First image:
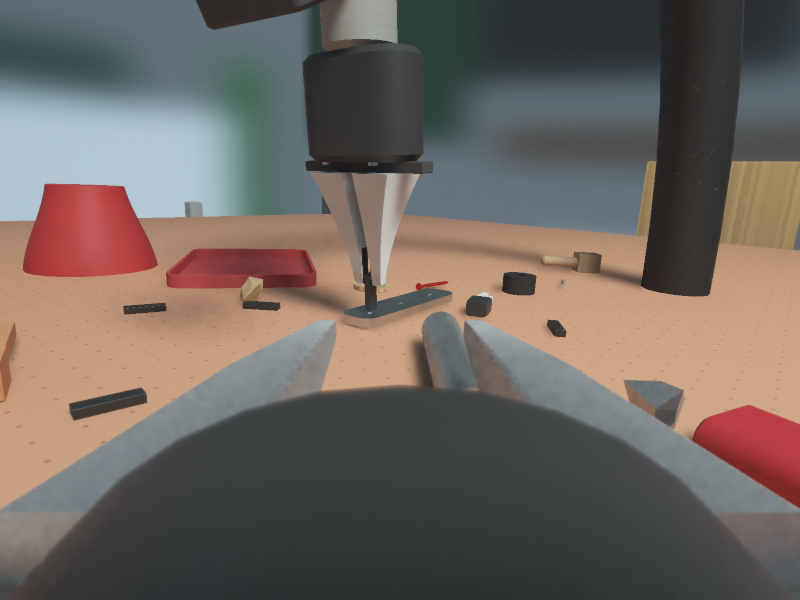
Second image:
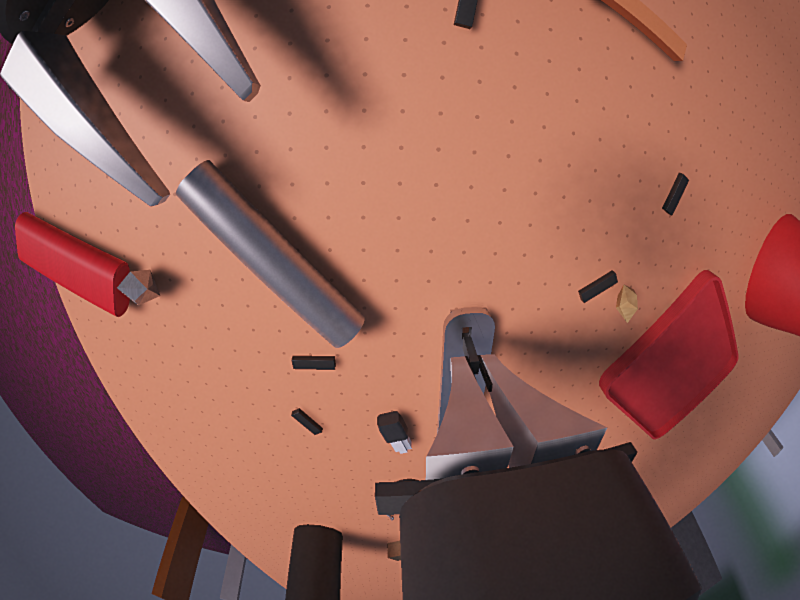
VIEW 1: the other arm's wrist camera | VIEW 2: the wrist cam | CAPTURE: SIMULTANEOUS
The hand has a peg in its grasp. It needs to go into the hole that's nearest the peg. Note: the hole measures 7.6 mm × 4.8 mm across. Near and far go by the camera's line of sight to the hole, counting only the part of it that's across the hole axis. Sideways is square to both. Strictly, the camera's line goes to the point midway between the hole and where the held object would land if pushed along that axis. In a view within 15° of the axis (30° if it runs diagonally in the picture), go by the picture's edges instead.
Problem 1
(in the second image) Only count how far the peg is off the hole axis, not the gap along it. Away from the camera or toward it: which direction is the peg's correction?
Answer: Toward the camera.
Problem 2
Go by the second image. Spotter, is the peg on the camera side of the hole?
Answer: No
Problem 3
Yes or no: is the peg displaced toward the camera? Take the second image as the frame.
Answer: No
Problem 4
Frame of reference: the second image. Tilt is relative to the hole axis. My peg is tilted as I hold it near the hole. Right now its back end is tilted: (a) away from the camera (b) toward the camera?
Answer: b
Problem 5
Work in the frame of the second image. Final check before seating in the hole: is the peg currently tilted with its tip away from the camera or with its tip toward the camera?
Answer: It is tilted with its tip 10° away from the camera.
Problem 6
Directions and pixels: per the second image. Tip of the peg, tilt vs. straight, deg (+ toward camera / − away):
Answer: -10°
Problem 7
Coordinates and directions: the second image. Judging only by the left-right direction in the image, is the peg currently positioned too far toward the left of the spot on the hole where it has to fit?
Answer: Yes
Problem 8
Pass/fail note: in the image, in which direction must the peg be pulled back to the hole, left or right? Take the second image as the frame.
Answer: Right
